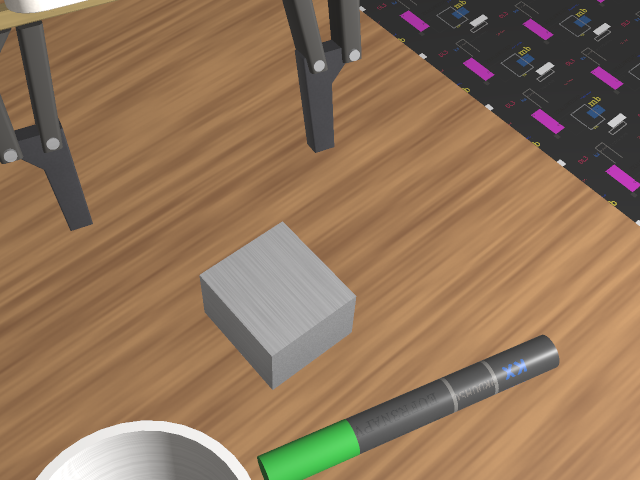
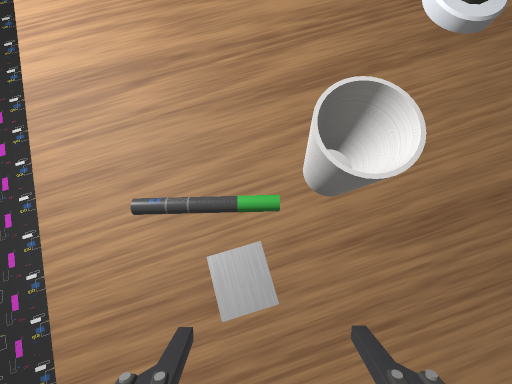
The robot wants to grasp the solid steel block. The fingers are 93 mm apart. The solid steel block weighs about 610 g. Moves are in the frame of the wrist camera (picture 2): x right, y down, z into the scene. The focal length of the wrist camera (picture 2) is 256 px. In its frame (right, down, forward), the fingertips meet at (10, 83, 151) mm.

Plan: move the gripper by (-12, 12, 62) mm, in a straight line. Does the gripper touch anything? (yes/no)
no

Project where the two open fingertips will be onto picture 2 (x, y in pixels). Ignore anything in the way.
(196, 307) and (308, 306)
